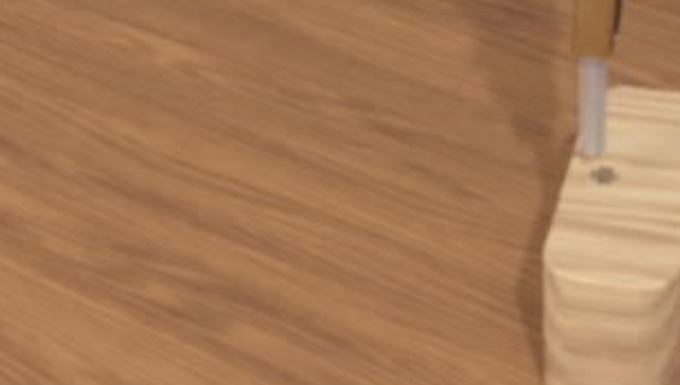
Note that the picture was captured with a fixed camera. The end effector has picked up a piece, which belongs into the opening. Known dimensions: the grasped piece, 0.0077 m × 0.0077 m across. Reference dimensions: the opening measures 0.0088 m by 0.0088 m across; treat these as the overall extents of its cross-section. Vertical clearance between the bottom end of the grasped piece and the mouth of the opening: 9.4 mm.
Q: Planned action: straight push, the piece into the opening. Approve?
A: No. Shift the piece 4.0 mm to the right and 0.6 mm toward the viewer. Then push it straight in.
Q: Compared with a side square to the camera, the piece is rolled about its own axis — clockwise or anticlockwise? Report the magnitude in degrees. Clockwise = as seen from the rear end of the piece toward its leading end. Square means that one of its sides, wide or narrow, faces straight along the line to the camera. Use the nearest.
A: Can't tell exactly from this view: somewhere between 25 degrees clockwise and 9 degrees anticlockwise. A closer look or another angle would help.
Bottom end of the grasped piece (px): (592, 149)
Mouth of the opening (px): (605, 174)
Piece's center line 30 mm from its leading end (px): (593, 71)
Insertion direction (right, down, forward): [0.04, 0.83, 0.55]
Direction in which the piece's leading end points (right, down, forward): [0.04, 0.83, 0.55]
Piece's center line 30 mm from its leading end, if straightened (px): (593, 71)
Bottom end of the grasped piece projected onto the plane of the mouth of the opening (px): (592, 173)
